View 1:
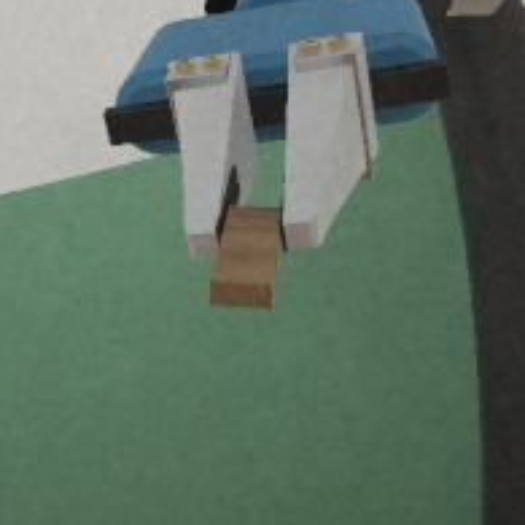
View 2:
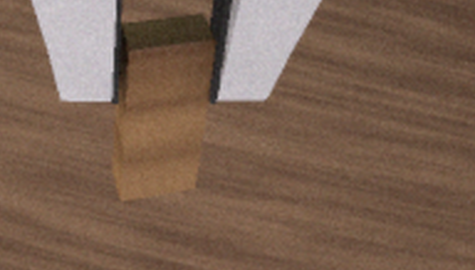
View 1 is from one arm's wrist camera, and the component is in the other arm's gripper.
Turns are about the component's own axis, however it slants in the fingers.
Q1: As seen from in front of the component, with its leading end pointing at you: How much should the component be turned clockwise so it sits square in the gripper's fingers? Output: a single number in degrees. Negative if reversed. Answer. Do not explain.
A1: -11.1

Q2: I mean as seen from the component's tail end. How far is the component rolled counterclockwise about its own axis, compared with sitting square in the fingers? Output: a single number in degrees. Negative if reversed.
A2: 11.1

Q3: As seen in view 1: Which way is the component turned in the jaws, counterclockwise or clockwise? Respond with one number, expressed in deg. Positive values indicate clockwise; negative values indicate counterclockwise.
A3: 11.1

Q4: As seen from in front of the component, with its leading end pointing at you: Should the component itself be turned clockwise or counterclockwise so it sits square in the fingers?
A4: counterclockwise

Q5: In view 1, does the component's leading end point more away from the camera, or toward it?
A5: toward
